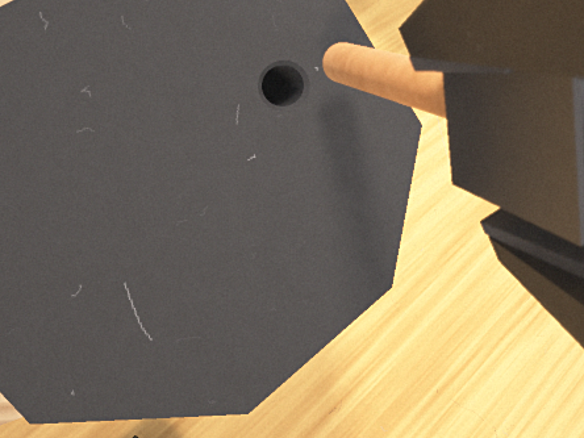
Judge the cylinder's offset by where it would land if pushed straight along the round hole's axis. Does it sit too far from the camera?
Yes.
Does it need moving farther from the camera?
No.
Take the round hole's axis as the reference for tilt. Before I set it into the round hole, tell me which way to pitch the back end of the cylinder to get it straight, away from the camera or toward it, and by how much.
Toward the camera by 3°
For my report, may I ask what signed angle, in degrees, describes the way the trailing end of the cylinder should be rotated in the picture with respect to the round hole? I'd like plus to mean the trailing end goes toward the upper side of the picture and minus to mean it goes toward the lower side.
+7°
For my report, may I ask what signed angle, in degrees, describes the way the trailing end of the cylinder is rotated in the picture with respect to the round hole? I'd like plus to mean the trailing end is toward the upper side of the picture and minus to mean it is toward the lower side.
-7°
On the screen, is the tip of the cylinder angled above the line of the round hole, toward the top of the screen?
Yes
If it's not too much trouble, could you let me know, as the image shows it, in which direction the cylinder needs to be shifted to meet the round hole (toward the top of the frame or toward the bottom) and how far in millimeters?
Toward the bottom of the frame, 4.0 mm
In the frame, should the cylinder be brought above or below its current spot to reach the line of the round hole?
Below
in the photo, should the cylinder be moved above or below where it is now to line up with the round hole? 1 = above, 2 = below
2
